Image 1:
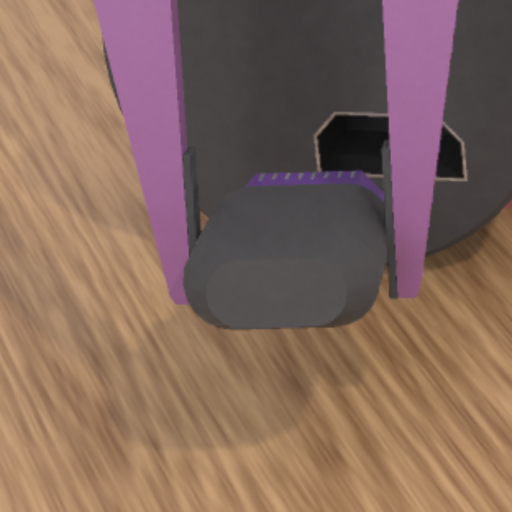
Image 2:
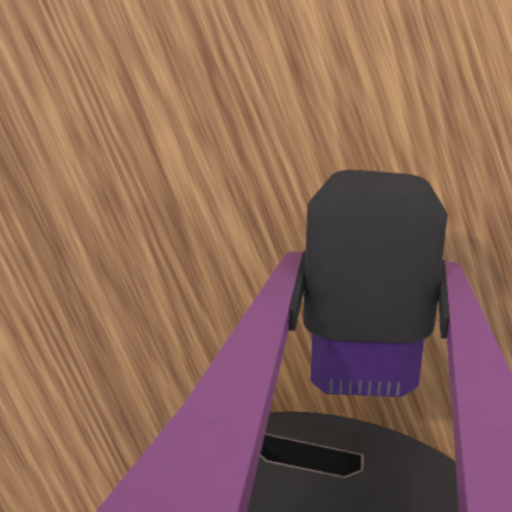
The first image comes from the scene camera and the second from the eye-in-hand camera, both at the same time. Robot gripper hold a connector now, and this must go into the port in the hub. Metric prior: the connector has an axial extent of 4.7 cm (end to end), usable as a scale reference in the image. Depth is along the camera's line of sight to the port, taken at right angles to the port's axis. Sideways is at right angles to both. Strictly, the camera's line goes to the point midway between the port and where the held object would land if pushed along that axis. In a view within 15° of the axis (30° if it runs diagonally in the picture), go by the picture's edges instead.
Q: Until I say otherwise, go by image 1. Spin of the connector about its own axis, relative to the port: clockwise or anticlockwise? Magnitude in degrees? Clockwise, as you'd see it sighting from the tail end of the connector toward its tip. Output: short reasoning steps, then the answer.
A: Across its tip, its midline runs from (235, 205) to (386, 200)
Matched to the port, that would run from (235, 205) to (386, 200)
So it's rolled about 0°
Final answer: 0°

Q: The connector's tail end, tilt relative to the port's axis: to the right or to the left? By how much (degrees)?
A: 3° right

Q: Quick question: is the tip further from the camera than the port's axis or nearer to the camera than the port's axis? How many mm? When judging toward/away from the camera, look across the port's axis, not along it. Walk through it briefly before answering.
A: Image 1: tip at (310, 203), port at (389, 145)
Image 2: tip at (365, 381), port at (307, 456)
Let g be the gap along the axis, d the offset away from image 1's camera, and s the offset to the right in image 1
s ≈ -6.0 mm
In image 1 it looks 13.4 mm out along the axis: 0.53 g + 0.85 d + 0.01 s = 13.4
In image 2 it looks 17.3 mm out along the axis: 0.88 g + 0.43 d + 0.22 s = 17.3
Solving: g = 19.3 mm, d = 3.8 mm
Final answer: 3.8 mm further

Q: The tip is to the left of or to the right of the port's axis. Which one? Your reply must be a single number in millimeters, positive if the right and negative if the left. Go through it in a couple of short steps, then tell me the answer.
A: Tip at (310, 203), port at (389, 145)
Gap along the axis ≈ 19.5 mm
Pushed straight in, it lands at (346, 143)
Its miss has a component of 38.1 px to the left
Scale that way ≈ 6.35 px/mm
Offset = 38.1 / 6.35 = 6.0 mm
Final answer: -6.0

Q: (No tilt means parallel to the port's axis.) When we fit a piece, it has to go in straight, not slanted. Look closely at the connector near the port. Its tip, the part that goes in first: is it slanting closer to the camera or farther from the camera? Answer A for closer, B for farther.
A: B

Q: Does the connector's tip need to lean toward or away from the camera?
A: It needs to lean toward the camera.
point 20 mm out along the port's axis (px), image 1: (354, 206)
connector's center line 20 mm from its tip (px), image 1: (297, 238)
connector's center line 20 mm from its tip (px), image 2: (371, 302)
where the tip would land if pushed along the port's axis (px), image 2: (339, 462)
